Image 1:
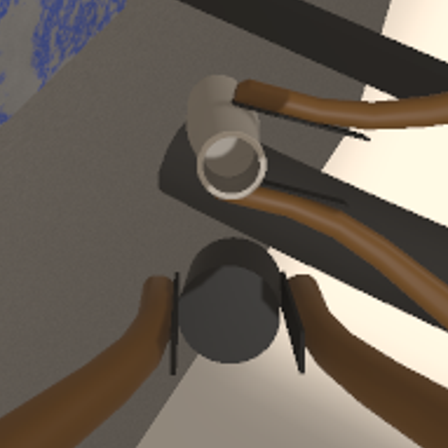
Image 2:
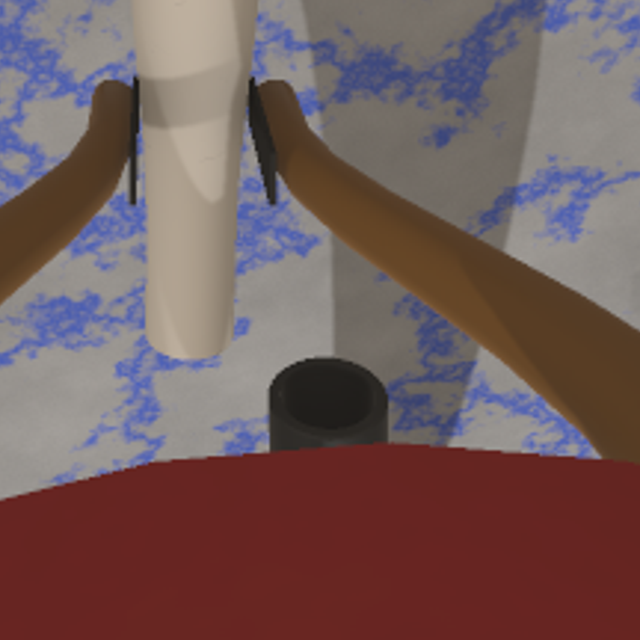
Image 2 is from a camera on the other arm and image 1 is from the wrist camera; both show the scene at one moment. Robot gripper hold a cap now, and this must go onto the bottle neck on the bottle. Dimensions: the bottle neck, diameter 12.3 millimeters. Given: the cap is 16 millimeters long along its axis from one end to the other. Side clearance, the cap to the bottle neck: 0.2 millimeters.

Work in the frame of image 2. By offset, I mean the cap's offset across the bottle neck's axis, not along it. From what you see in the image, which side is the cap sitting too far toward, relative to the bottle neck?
The right
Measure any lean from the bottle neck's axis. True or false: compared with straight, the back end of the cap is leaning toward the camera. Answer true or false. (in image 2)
false
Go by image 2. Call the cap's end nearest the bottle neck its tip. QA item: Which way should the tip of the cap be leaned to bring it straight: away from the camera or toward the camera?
The tip should be leaned 5° away from the camera.
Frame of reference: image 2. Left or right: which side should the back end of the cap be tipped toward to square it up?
Left
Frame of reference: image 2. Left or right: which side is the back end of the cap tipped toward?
Right
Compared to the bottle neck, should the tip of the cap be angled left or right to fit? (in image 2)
Right.
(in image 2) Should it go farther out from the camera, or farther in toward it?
Farther out from the camera, 3.6 mm.
